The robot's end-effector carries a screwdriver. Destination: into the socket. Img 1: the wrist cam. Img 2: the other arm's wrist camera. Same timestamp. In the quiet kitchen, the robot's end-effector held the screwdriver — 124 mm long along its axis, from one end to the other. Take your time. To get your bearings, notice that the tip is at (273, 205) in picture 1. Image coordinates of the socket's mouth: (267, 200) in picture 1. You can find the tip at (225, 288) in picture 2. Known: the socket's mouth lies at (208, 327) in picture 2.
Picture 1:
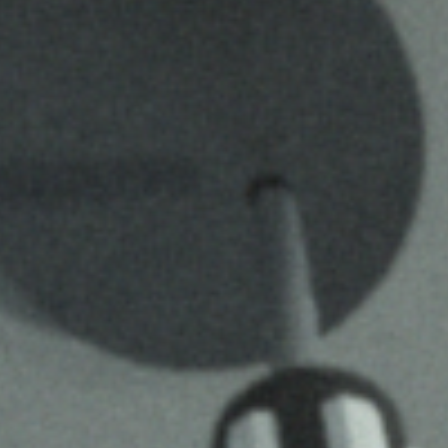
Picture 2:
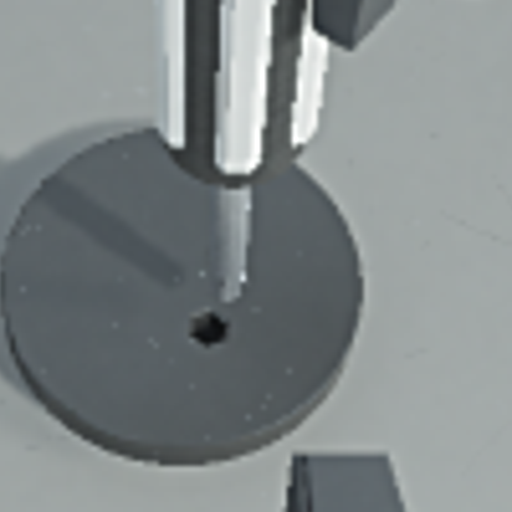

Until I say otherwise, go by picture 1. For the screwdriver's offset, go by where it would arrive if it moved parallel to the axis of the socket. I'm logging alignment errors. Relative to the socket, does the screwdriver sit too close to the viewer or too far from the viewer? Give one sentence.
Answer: It sits too close to the viewer.
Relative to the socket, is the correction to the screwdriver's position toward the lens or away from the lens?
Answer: Away from the lens
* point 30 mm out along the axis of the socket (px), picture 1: (286, 301)
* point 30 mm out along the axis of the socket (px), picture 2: (217, 250)
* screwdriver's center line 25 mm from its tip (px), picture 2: (229, 222)
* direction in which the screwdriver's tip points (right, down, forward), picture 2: [0.04, 0.34, 0.94]
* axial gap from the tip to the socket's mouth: 10 mm
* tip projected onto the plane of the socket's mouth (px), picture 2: (222, 312)
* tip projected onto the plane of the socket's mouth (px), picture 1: (267, 174)
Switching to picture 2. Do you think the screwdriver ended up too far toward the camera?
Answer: No
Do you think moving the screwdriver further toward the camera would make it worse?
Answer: No
